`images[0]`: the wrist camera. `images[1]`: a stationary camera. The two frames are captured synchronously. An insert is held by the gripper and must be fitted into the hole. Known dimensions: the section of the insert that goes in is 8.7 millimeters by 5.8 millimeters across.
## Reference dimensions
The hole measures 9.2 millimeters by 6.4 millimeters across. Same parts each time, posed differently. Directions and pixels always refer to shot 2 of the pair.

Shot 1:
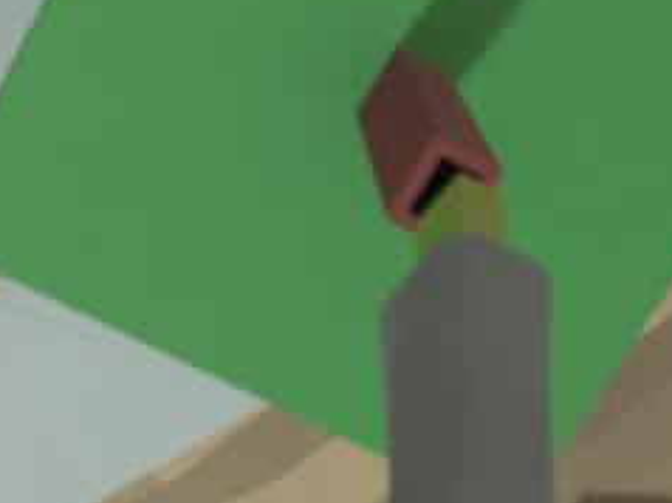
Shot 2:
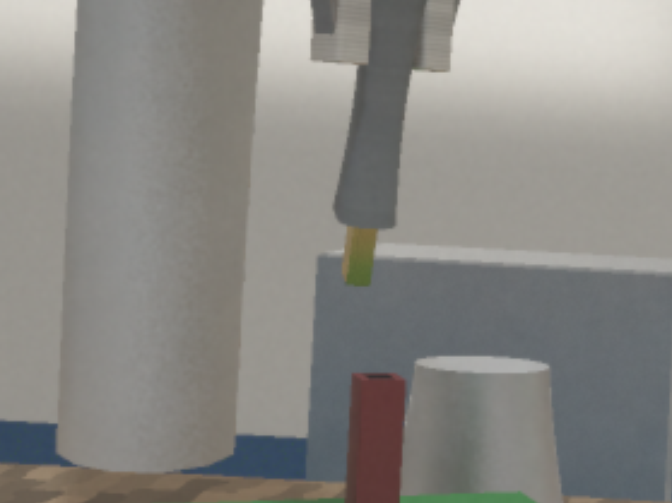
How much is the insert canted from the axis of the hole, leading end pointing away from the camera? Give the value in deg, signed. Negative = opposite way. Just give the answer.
17
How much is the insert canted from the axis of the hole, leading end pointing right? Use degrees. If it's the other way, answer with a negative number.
-4
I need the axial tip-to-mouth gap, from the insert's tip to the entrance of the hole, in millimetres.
23.0

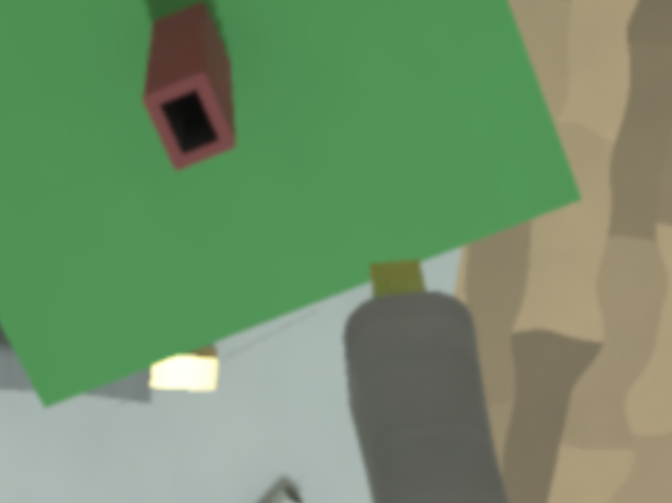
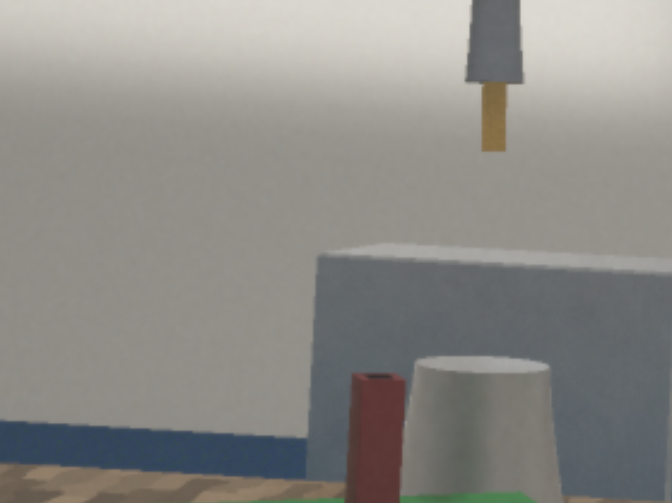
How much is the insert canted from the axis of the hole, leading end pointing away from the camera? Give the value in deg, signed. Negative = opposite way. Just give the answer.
1
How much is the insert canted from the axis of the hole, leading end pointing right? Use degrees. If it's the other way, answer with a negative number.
2
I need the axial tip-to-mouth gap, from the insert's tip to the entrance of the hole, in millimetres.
56.3

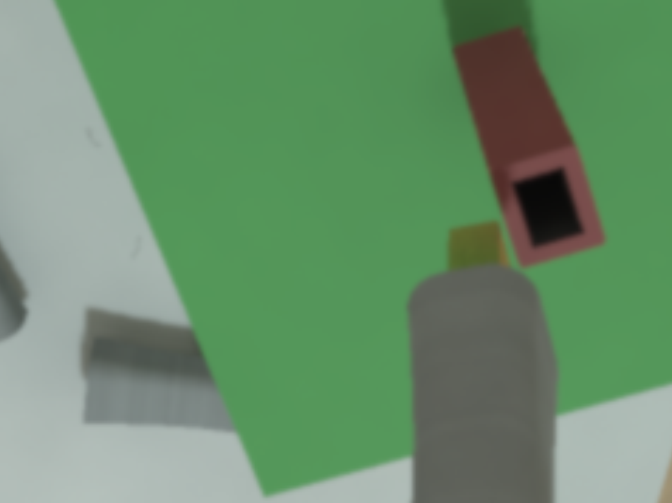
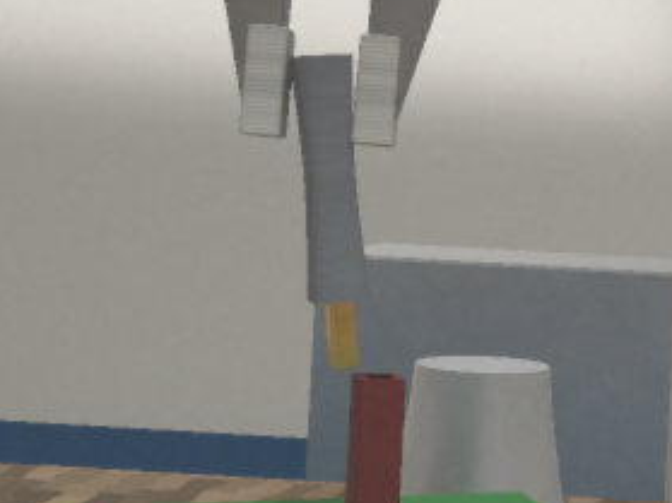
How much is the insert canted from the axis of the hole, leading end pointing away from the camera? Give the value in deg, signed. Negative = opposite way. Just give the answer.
4
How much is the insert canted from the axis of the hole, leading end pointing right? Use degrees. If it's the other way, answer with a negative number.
7
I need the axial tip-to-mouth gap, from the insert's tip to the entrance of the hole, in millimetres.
2.8

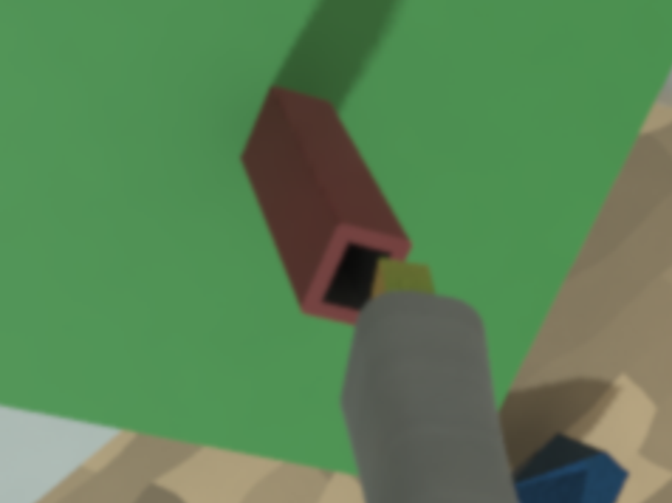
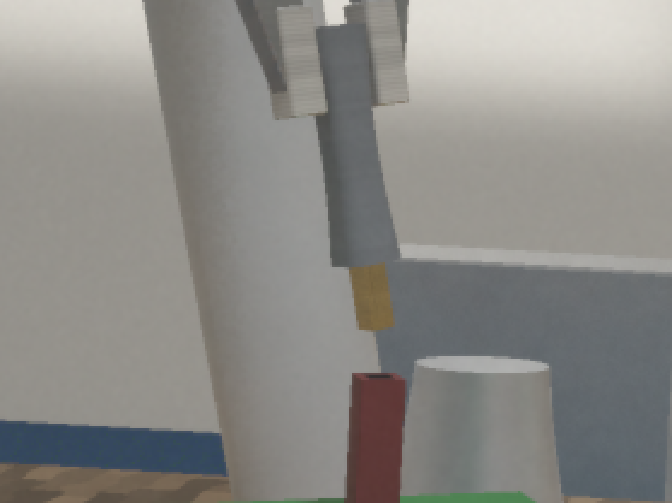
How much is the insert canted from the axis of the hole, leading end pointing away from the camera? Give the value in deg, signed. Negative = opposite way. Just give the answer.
3
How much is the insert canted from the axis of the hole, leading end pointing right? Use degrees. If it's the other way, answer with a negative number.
11
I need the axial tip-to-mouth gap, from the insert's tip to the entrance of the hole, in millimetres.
11.2

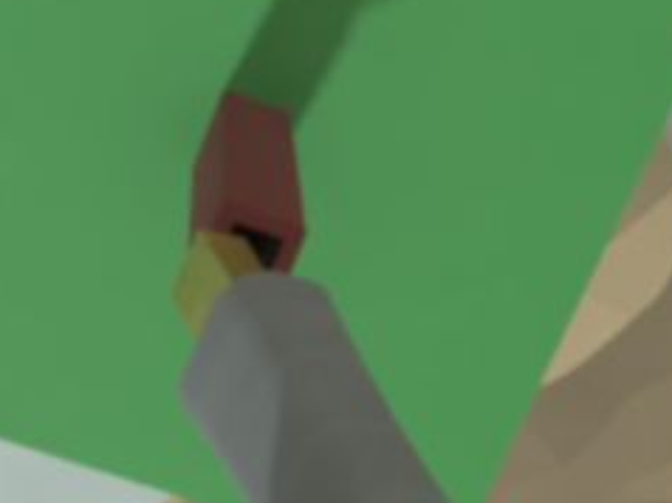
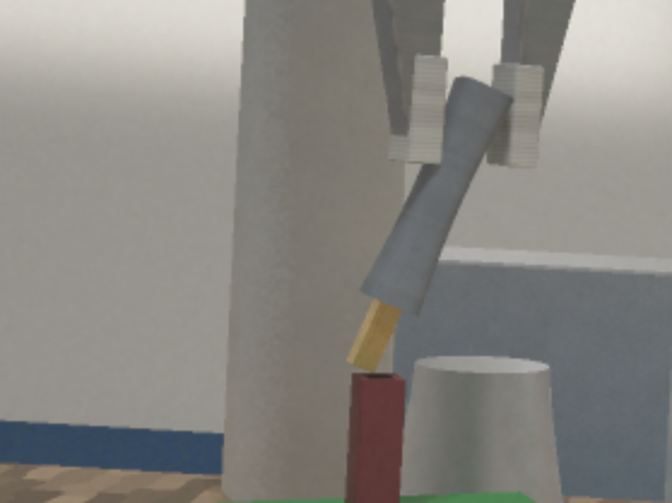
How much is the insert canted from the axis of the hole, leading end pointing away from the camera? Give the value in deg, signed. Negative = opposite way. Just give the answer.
-3
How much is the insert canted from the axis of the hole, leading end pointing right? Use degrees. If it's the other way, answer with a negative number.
-21
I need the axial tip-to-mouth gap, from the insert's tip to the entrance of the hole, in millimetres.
2.4

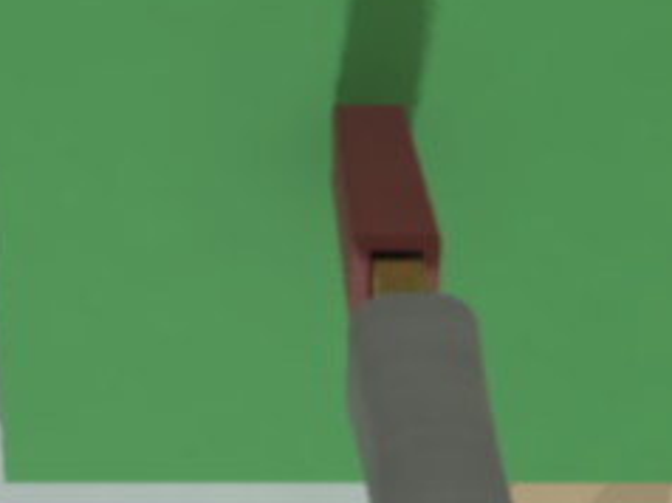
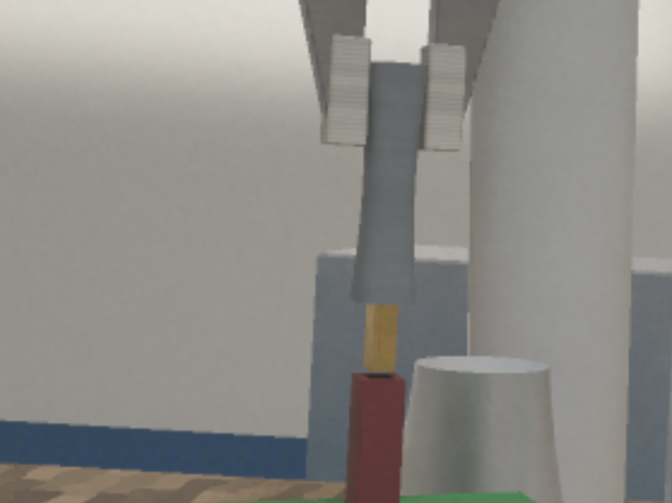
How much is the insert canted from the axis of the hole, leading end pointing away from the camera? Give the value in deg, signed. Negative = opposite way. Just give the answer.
0
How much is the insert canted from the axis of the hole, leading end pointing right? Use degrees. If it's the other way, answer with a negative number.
0
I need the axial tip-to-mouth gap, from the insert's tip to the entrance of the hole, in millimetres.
1.7
